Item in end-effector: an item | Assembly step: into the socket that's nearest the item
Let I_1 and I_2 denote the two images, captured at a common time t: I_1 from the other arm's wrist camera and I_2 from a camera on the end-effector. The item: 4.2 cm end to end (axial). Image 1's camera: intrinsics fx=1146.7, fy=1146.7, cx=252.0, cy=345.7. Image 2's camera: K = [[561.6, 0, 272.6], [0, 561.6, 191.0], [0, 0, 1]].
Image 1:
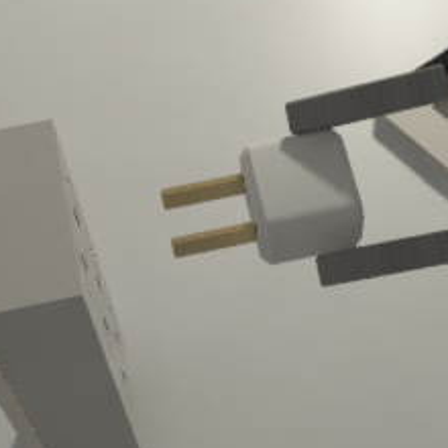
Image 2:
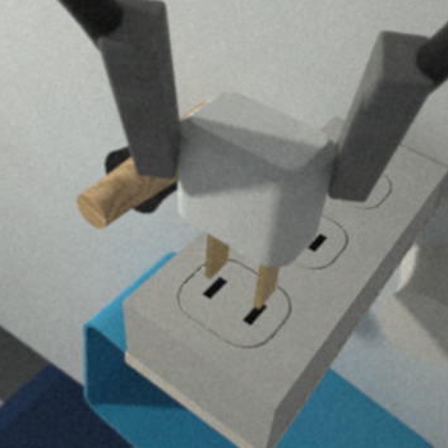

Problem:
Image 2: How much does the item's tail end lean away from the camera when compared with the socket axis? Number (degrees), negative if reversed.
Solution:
0

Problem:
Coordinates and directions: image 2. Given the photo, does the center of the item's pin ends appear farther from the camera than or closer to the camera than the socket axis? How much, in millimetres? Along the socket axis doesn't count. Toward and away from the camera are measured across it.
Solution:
Closer, 10.8 mm

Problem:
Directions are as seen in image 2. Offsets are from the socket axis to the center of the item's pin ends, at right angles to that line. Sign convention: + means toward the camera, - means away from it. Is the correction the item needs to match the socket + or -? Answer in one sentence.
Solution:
The correction is -.

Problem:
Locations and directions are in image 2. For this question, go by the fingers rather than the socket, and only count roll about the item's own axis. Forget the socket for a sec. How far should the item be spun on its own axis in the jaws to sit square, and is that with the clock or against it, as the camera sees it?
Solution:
30 degrees against the clock

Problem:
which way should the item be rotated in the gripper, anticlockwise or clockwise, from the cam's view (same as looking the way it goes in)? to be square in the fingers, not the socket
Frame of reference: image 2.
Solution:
anticlockwise

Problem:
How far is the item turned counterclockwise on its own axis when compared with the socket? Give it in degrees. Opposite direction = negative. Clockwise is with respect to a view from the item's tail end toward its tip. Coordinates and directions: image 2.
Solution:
+1
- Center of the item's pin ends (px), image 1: [167, 224]
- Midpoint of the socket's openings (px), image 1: [80, 240]
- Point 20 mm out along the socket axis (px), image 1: [166, 222]
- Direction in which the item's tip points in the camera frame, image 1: [-0.98, 0.21, -0.05]
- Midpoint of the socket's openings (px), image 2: [234, 300]
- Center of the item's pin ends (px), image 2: [239, 284]
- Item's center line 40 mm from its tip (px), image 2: [258, 135]
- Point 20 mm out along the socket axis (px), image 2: [241, 247]
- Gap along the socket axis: 20.1 mm
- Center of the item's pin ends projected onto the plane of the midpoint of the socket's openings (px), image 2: [233, 336]
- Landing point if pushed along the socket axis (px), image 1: [77, 242]

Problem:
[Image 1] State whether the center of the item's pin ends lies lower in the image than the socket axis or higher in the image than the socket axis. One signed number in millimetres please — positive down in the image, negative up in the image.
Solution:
+0.4
